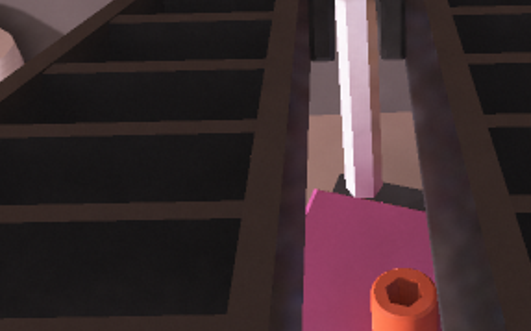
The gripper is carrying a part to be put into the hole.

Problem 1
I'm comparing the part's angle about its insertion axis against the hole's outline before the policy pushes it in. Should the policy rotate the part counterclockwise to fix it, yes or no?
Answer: No.
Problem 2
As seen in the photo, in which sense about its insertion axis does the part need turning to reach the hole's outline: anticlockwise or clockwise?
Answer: clockwise
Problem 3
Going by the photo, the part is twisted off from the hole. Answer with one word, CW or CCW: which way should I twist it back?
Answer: CW
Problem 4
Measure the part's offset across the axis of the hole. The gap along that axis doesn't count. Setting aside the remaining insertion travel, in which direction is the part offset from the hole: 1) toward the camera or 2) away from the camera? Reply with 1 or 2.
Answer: 2
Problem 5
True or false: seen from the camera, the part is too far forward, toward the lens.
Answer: False
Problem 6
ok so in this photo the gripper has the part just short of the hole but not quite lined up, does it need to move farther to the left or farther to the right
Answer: farther to the right
